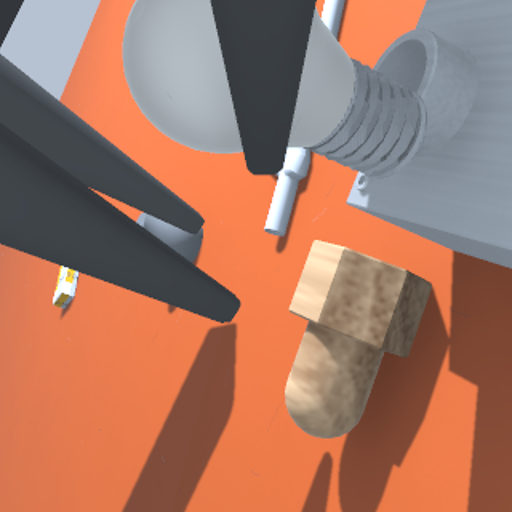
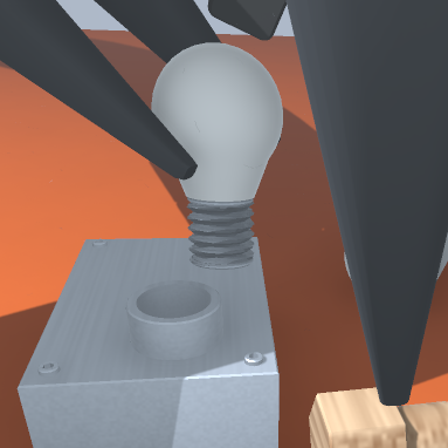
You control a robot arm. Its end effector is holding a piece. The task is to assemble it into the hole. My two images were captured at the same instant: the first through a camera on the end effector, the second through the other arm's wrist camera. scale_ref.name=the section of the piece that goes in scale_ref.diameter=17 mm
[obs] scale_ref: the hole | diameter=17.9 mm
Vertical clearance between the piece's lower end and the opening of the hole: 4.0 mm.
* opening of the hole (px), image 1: (395, 81)
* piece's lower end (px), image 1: (392, 134)
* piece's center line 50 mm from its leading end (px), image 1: (146, 15)
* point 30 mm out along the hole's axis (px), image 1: (261, 14)
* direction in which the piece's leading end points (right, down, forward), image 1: [0.83, 0.34, 0.45]
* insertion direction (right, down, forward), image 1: [0.88, 0.38, 0.30]
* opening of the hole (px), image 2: (174, 300)
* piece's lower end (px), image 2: (222, 261)
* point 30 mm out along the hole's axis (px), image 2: (162, 178)
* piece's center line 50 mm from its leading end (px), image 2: (217, 50)
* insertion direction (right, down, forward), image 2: [-0.05, 0.85, 0.52]
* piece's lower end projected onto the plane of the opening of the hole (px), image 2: (222, 275)
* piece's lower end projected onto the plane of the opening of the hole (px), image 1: (411, 143)
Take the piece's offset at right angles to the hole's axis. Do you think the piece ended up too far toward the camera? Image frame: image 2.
No
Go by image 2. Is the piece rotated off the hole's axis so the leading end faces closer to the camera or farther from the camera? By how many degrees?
closer, 9°
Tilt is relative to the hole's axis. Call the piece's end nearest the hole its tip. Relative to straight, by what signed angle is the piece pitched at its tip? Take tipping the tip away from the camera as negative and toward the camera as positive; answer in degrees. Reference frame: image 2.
+9°
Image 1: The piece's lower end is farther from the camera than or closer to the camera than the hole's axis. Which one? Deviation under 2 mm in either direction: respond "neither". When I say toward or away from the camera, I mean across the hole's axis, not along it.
closer
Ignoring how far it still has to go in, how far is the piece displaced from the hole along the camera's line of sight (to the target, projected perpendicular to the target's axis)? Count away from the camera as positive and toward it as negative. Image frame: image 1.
-15.4 mm
